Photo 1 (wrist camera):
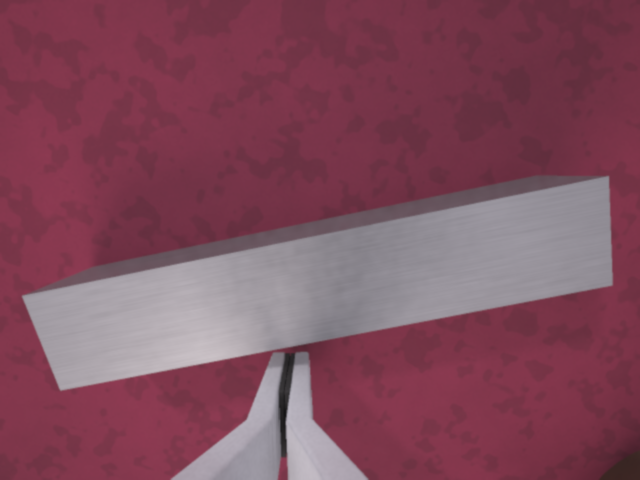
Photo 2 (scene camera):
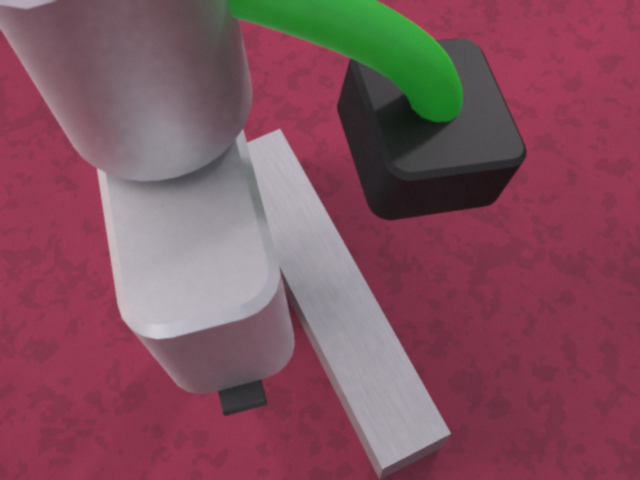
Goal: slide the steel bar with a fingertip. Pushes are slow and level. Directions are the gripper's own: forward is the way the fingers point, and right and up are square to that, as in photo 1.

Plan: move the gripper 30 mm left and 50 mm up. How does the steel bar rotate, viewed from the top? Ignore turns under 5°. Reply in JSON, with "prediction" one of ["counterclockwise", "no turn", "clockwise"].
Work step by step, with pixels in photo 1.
The push goes from (291, 381) to (181, 227).
In photo 1, it goes mostly up.
The center of mass is at (316, 274).
The push's line passes left of the center of mass.
Pushing up, left of the center of mass, turns it clockwise.
Answer: {"prediction": "clockwise"}

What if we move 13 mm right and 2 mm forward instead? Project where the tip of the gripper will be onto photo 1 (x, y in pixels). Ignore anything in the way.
(331, 377)

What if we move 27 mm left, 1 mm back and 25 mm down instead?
(213, 450)
